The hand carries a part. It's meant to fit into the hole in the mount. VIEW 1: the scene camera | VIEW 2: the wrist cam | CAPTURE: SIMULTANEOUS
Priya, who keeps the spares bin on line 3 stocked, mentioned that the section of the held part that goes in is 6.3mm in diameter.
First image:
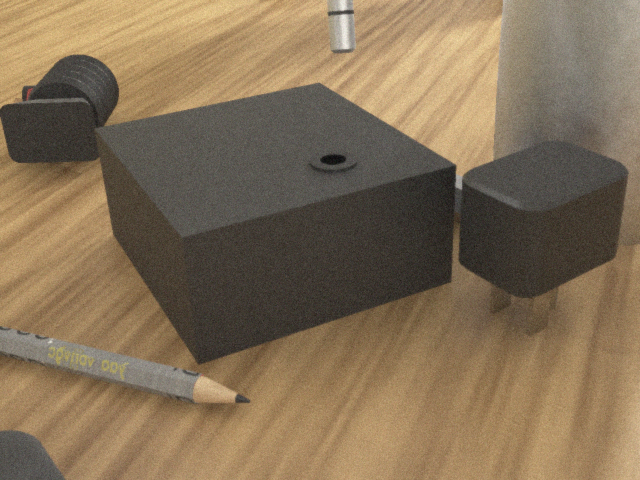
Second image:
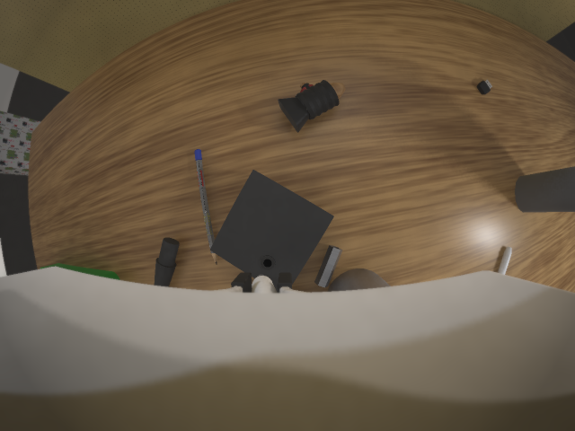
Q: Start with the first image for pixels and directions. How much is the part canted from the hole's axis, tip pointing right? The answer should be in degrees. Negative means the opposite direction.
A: 2
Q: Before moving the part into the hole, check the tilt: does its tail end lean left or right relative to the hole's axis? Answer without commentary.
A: Left
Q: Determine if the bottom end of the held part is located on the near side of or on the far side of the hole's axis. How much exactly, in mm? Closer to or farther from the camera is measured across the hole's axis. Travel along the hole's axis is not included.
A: Near side, 1.6 mm
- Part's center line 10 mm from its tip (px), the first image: (340, 11)
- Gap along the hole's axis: 29.1 mm
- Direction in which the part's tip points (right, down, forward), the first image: [0.07, 0.97, 0.22]
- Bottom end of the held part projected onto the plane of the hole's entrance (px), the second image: (268, 267)
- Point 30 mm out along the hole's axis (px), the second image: (260, 273)
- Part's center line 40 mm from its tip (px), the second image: (263, 289)
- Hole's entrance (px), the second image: (267, 263)
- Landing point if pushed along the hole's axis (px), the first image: (346, 161)
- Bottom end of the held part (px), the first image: (343, 53)
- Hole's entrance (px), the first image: (333, 159)
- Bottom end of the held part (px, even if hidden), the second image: (261, 278)
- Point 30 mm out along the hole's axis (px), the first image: (329, 47)
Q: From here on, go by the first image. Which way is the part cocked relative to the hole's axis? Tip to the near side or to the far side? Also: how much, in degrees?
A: Near side, 17°
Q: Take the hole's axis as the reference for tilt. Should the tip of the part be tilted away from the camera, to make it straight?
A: Yes
